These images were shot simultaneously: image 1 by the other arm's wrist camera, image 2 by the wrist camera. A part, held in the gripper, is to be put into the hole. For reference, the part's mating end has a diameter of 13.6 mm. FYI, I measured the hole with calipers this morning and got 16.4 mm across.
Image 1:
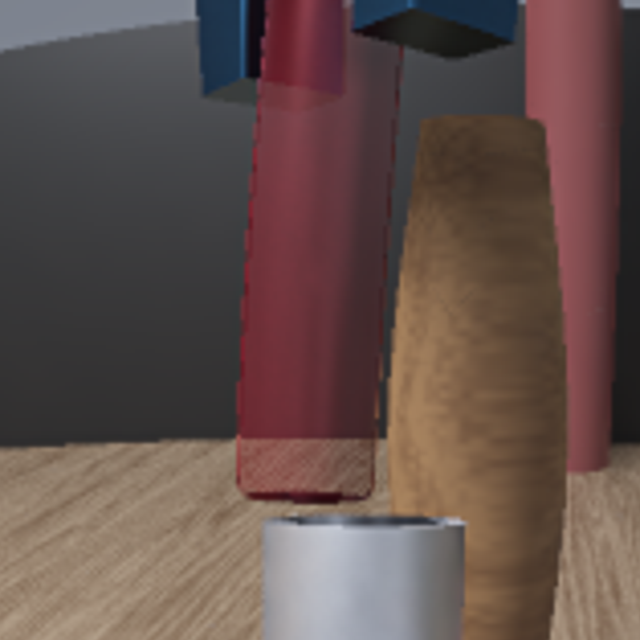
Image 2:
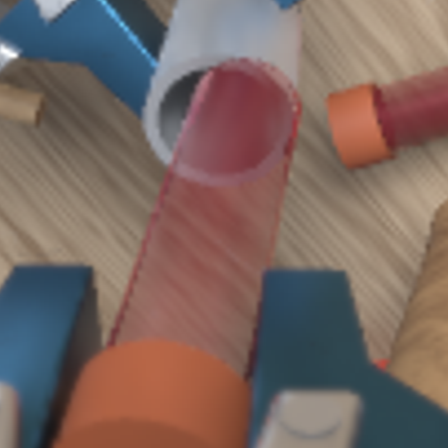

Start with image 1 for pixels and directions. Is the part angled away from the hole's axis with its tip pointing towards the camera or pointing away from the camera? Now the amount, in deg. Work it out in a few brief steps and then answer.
If it were straight, the part would be seen about 87° from end-on
It's seen about 84° from end-on
Its tail end leans 87 - 84 = 3° towards the camera, so its tip points away from the camera
Final answer: away, 3°

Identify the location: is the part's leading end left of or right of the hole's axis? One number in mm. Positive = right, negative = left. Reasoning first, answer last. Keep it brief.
Tip at x=304, y=497, hole at x=364, y=520
Gap along the axis ≈ 2.2 mm
Pushed straight in, it lands at x=304, y=519
Its miss has a component of 59.4 px left
Scale that way ≈ 10.18 px/mm
Offset = 59.4 / 10.18 = 5.8 mm
Final answer: -5.8

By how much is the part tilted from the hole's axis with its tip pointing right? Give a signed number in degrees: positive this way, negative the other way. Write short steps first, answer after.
Tip at x=304, y=497
30 mm back along its center line: x=321, y=191
If it were straight, that would be at x=313, y=195
The difference has a component of 8.1 px right
At about 10.33 px/mm, that's 8.1 / 10.33 = 0.8 mm
Its tail end leans asin(0.8 / 30) = 2° that way, so its tip points left
Final answer: -2
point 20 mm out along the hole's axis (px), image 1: x=368, y=316
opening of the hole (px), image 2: x=219, y=122
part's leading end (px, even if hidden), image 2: x=248, y=103
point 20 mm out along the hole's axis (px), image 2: x=204, y=209
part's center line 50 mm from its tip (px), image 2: x=178, y=364
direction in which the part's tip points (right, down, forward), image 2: [0.08, -0.59, 0.80]
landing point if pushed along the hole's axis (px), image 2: x=249, y=94
